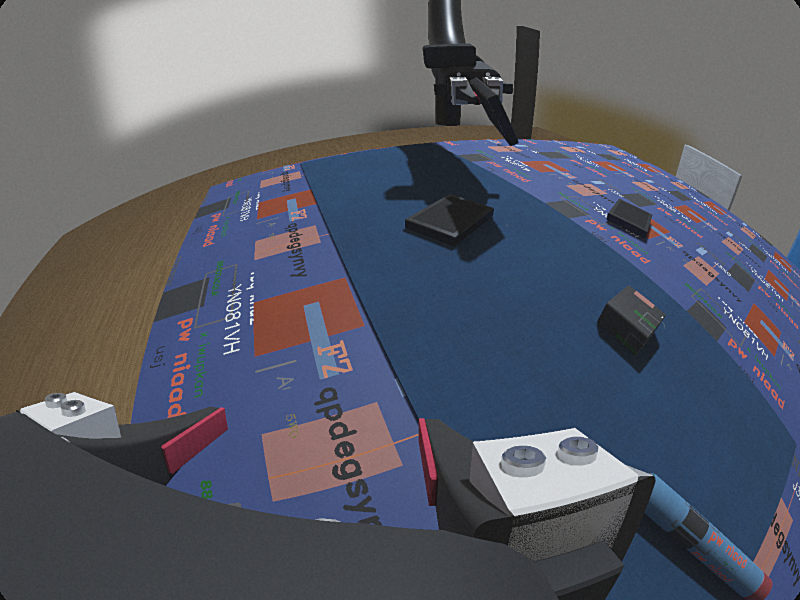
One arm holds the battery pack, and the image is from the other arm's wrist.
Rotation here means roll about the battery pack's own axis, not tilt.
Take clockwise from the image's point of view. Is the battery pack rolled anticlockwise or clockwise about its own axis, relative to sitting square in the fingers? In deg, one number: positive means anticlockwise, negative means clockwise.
26

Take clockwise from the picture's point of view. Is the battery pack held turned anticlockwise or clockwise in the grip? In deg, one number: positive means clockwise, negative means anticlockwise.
-26

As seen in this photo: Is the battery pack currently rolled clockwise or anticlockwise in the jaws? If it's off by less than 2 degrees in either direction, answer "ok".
anticlockwise
